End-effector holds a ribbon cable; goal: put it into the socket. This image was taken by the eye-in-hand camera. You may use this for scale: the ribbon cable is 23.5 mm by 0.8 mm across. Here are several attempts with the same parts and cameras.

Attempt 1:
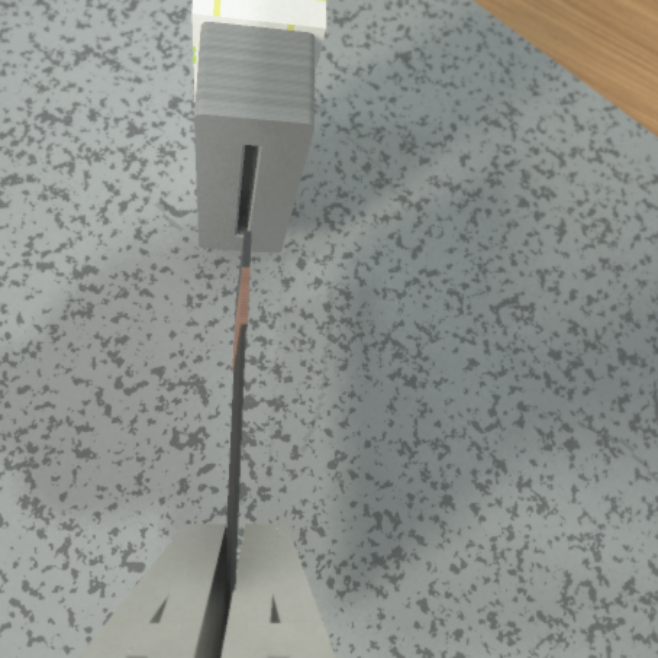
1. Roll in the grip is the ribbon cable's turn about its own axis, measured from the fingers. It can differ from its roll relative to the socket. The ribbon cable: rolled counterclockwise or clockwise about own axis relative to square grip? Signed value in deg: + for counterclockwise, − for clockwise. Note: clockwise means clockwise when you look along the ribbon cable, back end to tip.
-8

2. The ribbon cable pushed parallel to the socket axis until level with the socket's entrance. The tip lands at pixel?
(245,197)

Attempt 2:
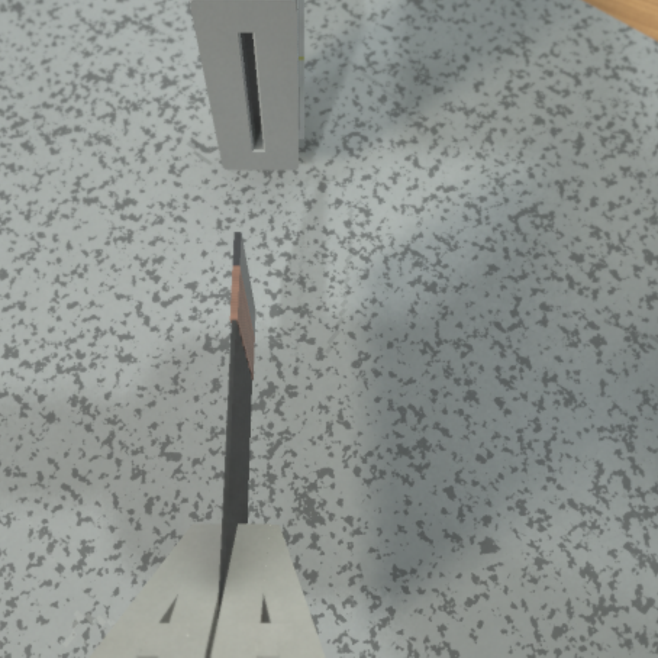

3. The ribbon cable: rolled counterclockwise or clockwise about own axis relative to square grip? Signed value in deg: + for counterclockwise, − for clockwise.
0

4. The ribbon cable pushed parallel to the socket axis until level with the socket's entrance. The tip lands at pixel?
(253,99)
